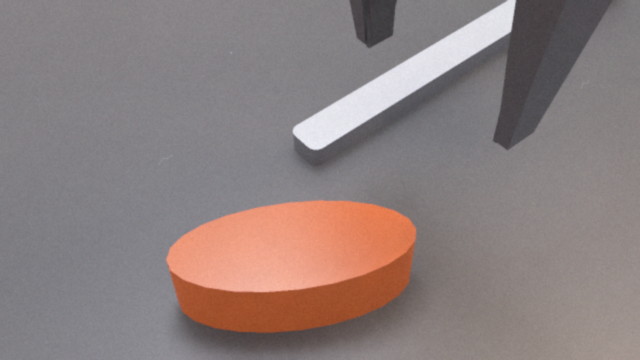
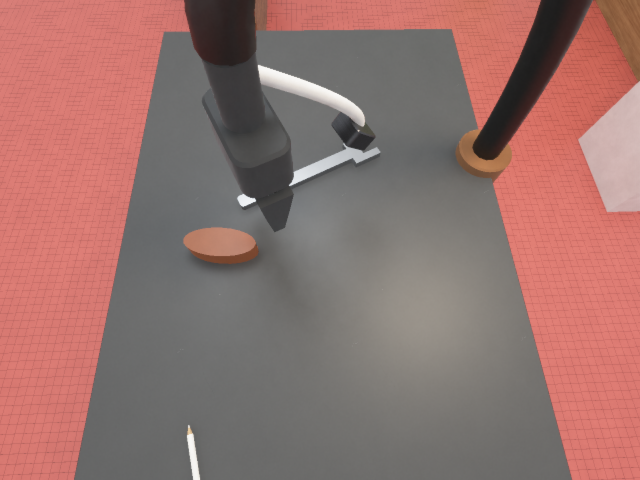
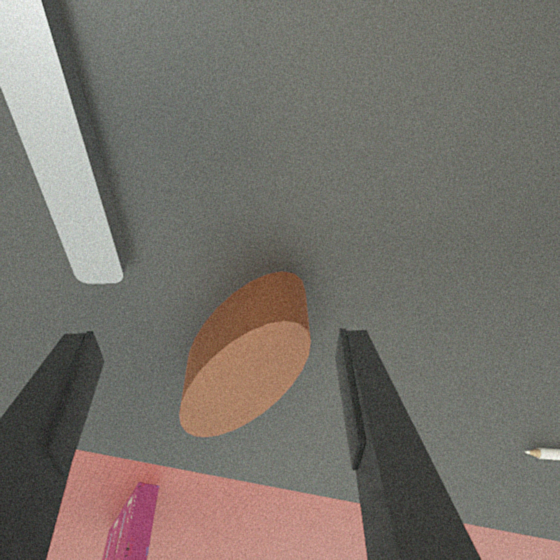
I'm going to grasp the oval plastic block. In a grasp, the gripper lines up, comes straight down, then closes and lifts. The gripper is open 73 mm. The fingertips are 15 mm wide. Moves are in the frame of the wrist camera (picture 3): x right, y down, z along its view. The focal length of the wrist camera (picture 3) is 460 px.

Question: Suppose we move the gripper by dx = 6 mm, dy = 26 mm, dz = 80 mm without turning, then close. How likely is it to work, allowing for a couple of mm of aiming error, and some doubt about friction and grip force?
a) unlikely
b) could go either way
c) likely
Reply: b
